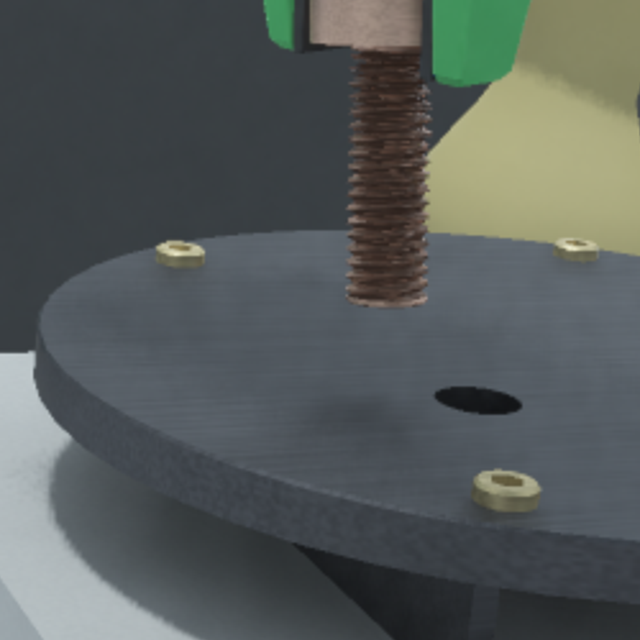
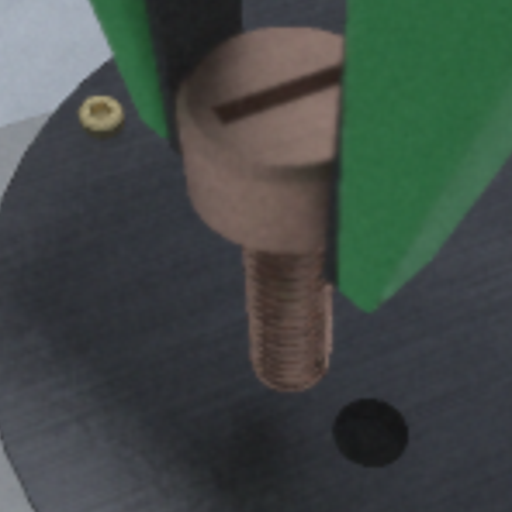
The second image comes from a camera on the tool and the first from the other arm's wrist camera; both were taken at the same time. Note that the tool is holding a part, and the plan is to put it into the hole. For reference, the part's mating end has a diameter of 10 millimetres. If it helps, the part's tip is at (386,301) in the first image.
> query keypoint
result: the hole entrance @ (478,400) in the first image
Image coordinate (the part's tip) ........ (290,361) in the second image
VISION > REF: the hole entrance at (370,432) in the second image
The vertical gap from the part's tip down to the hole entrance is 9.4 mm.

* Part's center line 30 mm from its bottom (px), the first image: (391,45)
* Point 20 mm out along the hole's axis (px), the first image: (498,234)
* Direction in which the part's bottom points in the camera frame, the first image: [-0.01, 0.98, 0.18]
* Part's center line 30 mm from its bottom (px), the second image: (288,177)
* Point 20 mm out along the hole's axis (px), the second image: (400,359)
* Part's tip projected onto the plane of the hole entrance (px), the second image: (284,395)
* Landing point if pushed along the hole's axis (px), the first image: (378,377)

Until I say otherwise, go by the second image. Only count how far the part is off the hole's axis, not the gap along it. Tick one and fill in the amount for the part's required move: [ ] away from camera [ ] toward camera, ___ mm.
Toward camera, 2 mm

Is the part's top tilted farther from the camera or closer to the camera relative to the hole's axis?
Farther

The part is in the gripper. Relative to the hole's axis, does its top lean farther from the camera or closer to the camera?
Farther

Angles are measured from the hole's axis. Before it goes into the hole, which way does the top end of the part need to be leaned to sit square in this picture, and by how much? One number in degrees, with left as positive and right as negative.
-6°

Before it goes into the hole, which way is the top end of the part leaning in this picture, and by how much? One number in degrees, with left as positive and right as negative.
6°

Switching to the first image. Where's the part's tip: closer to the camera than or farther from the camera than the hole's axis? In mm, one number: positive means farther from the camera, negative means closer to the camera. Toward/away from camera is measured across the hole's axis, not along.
5

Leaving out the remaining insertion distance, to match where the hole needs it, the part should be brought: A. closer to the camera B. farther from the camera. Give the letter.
A
